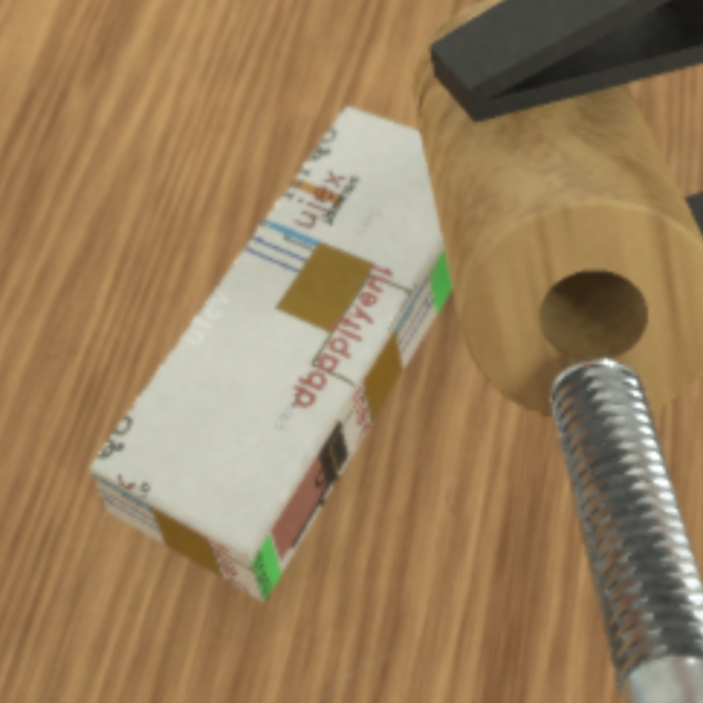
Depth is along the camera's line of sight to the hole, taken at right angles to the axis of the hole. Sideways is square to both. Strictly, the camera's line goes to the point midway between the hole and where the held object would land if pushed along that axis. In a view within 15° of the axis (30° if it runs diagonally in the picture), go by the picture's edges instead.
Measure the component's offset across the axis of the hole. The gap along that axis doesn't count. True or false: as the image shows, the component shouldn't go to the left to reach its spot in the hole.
True
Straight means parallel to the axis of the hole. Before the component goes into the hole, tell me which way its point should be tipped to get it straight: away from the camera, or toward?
Away
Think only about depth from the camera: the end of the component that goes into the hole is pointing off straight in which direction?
Toward the camera
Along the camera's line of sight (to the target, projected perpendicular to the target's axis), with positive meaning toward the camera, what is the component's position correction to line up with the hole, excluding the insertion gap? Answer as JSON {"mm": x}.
{"mm": 5.6}
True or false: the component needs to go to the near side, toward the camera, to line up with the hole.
True
